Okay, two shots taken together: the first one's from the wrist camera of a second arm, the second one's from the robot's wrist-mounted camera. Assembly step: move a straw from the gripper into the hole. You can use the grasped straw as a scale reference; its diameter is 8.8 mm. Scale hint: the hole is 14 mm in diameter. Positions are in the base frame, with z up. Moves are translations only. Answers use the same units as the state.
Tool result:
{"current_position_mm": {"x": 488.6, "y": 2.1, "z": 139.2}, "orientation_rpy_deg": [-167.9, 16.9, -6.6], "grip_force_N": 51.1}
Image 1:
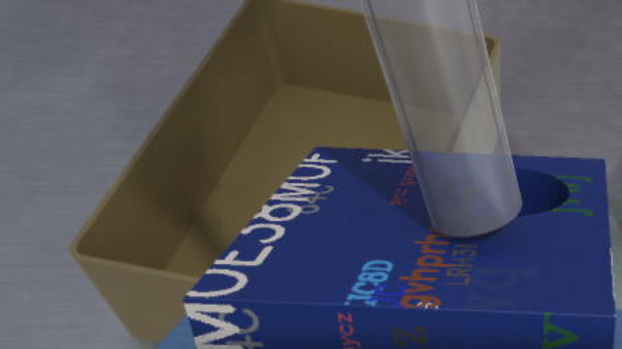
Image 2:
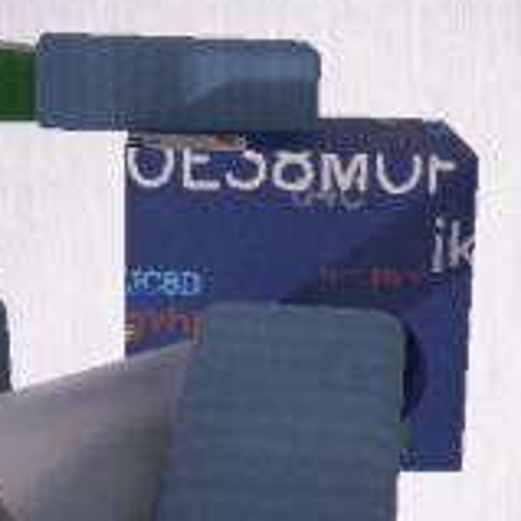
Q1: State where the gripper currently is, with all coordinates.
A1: {"x": 488.6, "y": 2.1, "z": 139.2}
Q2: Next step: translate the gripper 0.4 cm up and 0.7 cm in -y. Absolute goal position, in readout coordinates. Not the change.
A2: {"x": 488.6, "y": -4.9, "z": 143.2}
